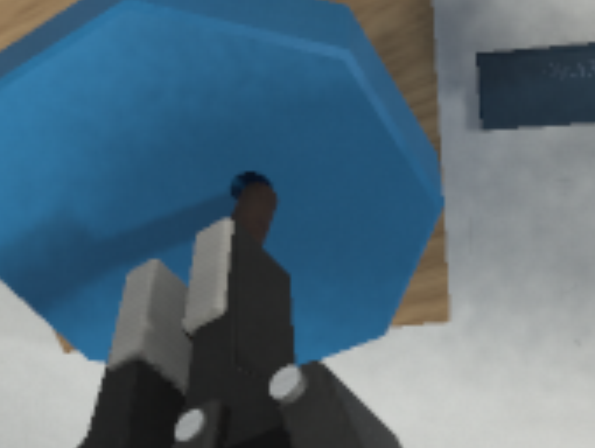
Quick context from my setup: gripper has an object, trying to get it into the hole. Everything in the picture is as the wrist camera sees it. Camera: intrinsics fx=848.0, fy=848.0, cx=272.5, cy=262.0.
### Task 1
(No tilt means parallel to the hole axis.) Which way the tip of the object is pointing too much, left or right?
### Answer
It points too much to the right.

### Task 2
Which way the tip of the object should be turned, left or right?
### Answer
It should be turned to the left.

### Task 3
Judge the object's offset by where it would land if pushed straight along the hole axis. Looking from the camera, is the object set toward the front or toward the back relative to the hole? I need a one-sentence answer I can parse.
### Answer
It is set toward the back.

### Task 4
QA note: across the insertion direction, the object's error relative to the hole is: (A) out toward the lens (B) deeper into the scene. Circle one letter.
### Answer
B

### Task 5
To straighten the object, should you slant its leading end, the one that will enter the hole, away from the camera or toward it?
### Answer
toward

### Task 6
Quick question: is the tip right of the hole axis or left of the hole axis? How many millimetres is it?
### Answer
right, 2 mm

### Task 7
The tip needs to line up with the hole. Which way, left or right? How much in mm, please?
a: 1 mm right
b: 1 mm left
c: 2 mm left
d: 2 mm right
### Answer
c
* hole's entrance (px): [251, 189]
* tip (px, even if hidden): [259, 199]
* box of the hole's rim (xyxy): [229, 171, 272, 206]
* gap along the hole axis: 1 mm
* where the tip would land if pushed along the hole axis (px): [259, 196]
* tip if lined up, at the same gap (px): [250, 192]
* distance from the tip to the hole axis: 3 mm
